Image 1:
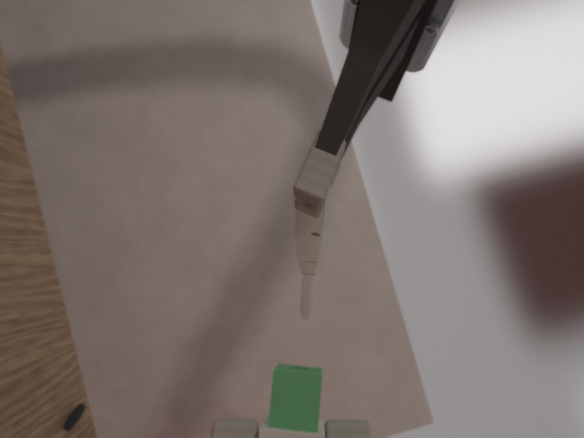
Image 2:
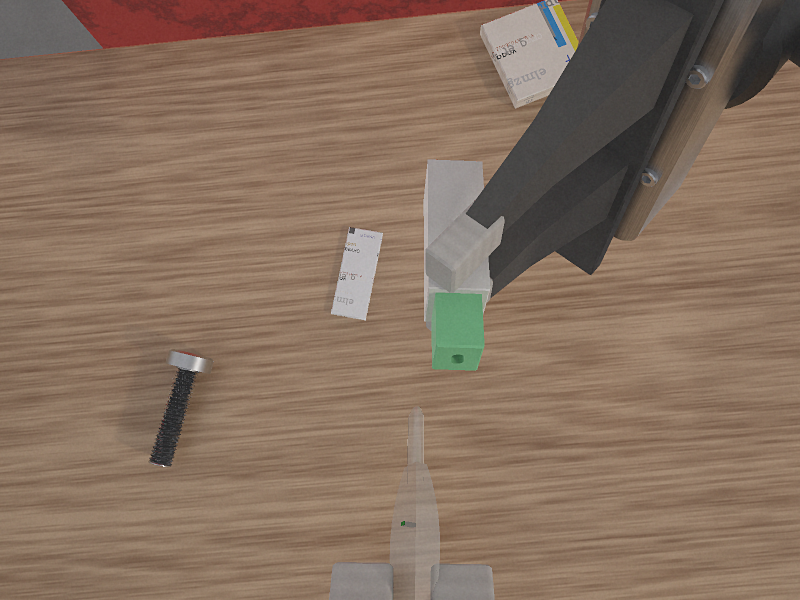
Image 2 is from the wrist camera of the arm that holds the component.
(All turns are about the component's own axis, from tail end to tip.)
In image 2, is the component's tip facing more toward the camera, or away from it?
away
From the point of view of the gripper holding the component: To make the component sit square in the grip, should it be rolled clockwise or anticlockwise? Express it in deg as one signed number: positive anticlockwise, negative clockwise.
31
